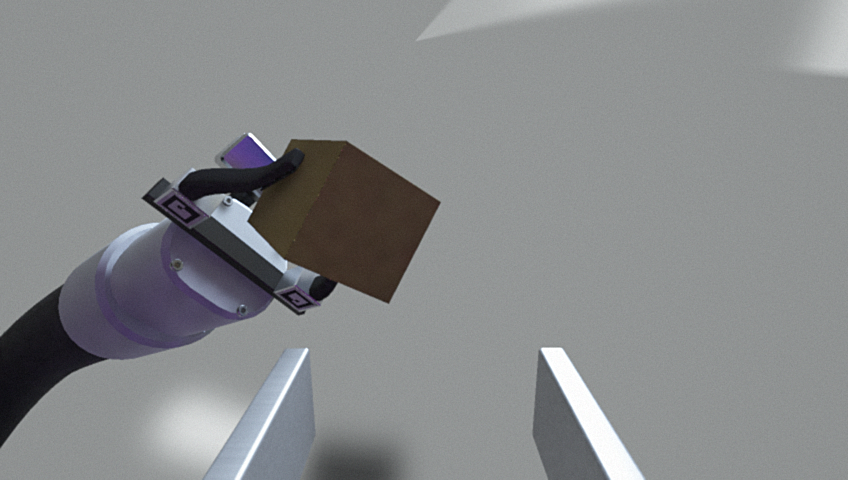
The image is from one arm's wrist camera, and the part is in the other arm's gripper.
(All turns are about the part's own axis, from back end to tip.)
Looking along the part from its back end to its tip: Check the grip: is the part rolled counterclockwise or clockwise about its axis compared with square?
clockwise
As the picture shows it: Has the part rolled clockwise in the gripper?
no
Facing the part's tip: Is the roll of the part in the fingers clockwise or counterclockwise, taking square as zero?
counterclockwise
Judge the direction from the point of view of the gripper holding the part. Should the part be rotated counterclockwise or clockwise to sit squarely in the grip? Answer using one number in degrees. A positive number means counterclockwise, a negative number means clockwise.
16
